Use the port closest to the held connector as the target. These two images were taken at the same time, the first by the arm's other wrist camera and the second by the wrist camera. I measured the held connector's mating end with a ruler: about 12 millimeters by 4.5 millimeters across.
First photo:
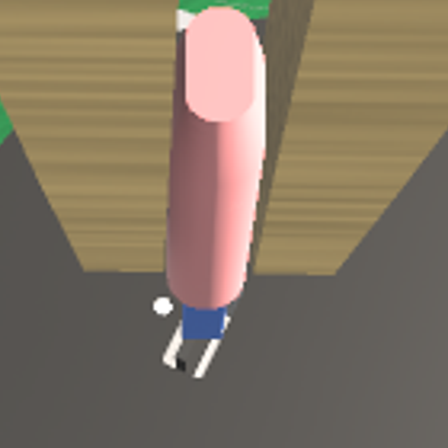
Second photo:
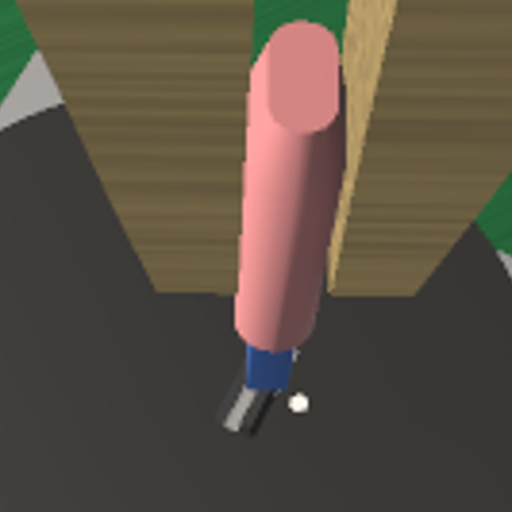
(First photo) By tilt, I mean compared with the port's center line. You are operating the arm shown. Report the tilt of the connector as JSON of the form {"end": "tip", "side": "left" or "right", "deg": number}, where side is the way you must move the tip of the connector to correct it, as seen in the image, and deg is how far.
{"end": "tip", "side": "right", "deg": 2}

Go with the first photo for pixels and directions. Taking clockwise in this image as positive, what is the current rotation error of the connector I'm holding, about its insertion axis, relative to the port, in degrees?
-24°
